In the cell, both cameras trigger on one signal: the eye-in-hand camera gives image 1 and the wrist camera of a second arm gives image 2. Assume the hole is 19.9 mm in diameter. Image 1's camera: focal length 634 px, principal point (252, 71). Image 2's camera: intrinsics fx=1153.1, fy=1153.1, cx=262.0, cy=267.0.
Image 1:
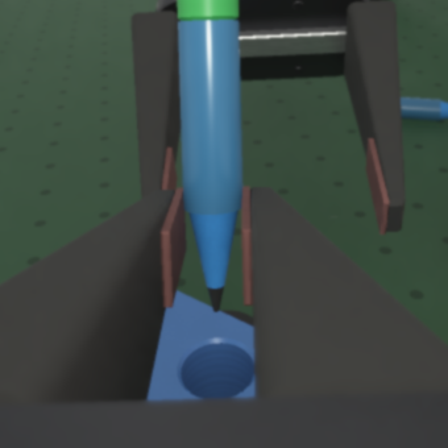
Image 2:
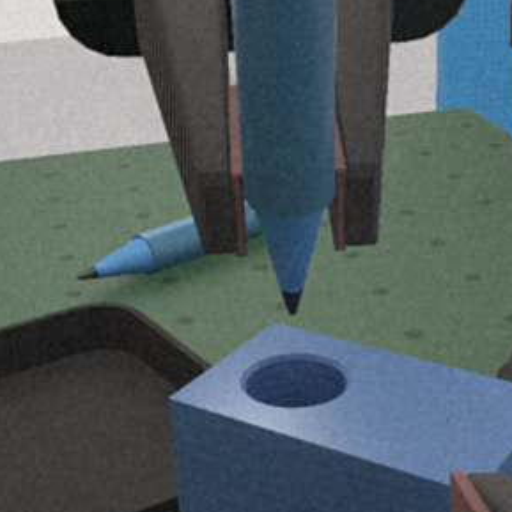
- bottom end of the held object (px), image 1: (216, 310)
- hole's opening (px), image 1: (217, 367)
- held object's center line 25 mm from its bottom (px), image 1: (213, 217)
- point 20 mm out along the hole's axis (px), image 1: (214, 306)
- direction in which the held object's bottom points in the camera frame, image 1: [0.02, 1.00, 0.05]
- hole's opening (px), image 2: (295, 379)
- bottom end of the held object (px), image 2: (292, 312)
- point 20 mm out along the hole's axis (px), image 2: (291, 286)
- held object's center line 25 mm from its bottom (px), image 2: (289, 205)
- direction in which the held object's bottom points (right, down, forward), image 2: [0.04, 0.77, 0.64]
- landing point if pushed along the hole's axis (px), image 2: (295, 387)
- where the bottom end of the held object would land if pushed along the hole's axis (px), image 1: (218, 358)

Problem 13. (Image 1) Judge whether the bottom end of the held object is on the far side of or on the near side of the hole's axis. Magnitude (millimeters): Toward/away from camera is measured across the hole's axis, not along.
far side, 3.1 mm

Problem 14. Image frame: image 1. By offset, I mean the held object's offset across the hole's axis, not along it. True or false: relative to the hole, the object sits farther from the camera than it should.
True

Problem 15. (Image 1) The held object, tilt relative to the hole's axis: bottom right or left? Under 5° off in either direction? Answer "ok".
ok

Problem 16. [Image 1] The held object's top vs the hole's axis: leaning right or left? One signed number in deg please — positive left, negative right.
-1

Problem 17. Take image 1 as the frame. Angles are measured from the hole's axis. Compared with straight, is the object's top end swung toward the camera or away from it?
The top end is swung away from the camera.

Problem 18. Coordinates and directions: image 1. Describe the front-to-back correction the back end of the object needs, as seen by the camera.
Leaning toward the camera

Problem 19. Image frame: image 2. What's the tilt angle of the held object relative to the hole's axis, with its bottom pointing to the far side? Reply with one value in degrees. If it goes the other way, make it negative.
16

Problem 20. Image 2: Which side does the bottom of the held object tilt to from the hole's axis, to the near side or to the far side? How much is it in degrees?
far side, 16°

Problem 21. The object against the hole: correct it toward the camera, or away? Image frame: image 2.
away

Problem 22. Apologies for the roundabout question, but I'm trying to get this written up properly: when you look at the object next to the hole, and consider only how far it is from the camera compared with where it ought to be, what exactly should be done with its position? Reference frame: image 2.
Move it farther from the camera
